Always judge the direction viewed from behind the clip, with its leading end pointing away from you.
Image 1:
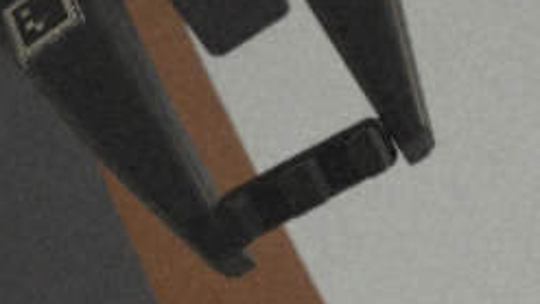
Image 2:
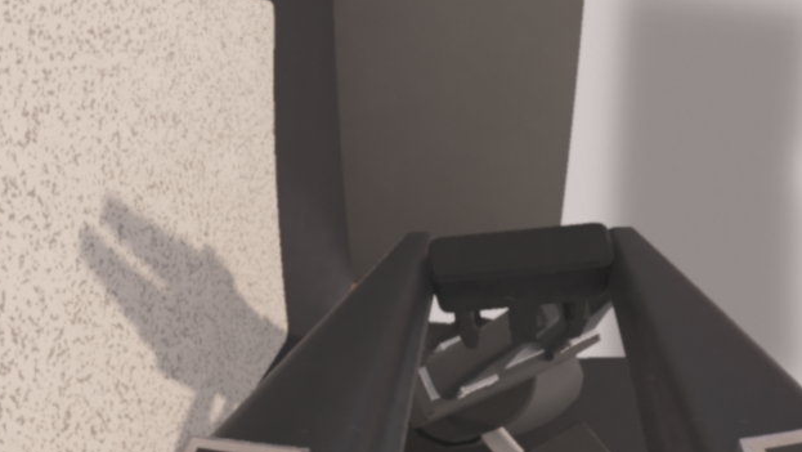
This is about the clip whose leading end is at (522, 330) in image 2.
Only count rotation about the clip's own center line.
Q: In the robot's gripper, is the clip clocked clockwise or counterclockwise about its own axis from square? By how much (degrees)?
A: counterclockwise, 4.9 degrees
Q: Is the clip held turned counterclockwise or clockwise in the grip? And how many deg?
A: counterclockwise, 4.9 degrees
